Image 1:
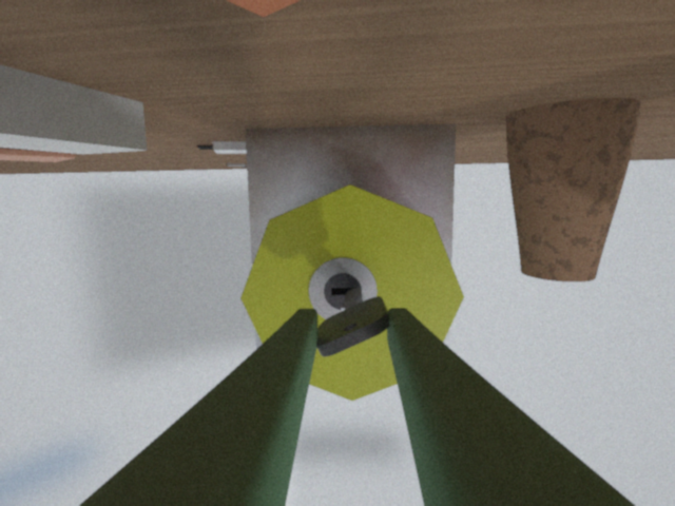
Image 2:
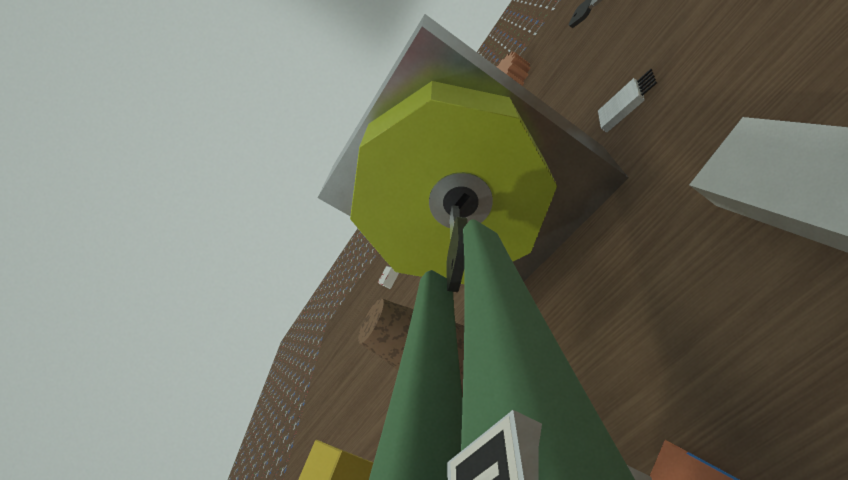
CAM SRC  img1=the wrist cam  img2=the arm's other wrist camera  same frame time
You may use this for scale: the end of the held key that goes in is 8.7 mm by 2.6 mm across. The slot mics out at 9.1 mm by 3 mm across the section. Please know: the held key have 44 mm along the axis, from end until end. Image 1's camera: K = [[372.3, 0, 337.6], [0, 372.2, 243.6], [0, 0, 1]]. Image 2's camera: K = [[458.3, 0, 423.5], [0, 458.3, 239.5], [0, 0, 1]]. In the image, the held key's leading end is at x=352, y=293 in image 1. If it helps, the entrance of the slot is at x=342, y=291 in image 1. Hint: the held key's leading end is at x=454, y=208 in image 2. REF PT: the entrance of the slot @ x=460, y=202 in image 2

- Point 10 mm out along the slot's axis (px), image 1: x=342, y=299
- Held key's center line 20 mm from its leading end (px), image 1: x=352, y=309
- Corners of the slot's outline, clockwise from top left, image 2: x=464, y=192, x=470, y=196, x=457, y=212, x=451, y=208
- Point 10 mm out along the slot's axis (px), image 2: x=461, y=214
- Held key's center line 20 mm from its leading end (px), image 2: x=455, y=233
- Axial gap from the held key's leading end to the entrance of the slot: 0.2 mm
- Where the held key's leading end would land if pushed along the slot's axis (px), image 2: x=454, y=208
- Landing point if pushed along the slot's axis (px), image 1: x=352, y=292
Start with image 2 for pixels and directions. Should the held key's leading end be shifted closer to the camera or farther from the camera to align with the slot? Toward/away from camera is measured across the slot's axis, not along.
Closer
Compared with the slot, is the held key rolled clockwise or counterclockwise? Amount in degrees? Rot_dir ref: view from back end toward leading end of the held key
25 degrees counterclockwise
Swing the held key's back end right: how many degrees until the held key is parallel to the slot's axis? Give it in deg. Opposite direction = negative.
0
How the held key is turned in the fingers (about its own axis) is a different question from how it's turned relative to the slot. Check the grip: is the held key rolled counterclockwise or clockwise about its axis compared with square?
Counterclockwise
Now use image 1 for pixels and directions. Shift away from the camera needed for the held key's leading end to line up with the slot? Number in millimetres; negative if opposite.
-0.4
